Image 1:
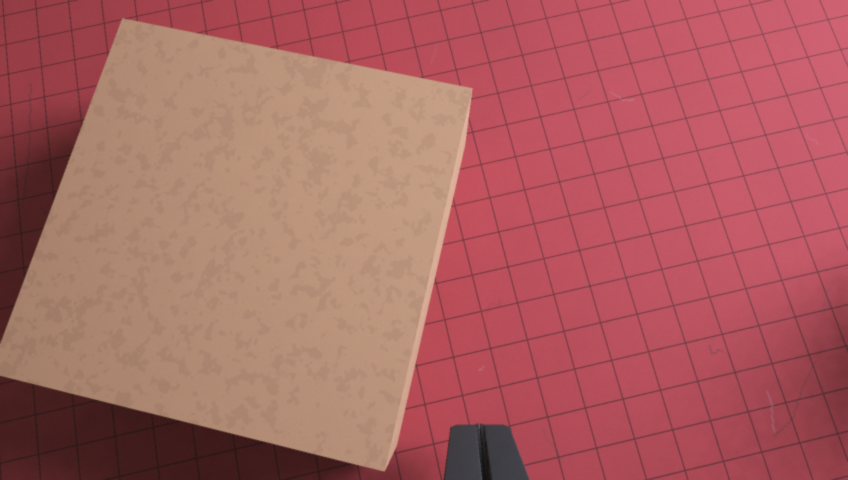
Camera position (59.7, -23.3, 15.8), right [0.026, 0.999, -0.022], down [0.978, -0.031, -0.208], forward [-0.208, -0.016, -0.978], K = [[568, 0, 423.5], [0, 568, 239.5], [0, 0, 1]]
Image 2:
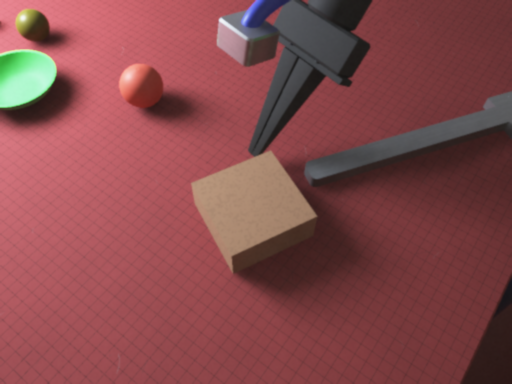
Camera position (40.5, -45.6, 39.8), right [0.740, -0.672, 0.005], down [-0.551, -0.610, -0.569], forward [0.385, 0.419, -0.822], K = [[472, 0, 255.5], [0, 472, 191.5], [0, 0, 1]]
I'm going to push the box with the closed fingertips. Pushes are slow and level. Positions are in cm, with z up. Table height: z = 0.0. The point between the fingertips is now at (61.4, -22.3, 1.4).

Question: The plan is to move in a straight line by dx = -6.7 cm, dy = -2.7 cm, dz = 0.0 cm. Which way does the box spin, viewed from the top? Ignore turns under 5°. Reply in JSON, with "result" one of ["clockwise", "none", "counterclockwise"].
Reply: {"result": "counterclockwise"}

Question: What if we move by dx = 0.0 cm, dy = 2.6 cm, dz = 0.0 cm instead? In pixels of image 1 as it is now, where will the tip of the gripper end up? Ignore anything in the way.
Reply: (588, 427)
